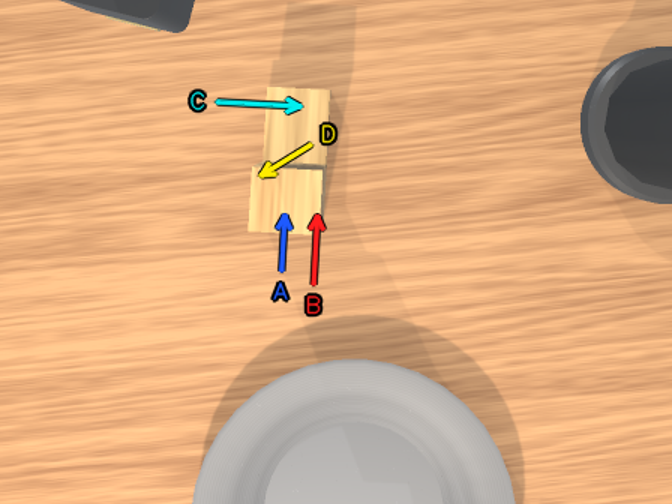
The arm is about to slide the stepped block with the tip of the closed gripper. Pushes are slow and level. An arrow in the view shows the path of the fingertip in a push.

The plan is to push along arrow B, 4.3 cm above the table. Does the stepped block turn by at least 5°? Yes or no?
Yes
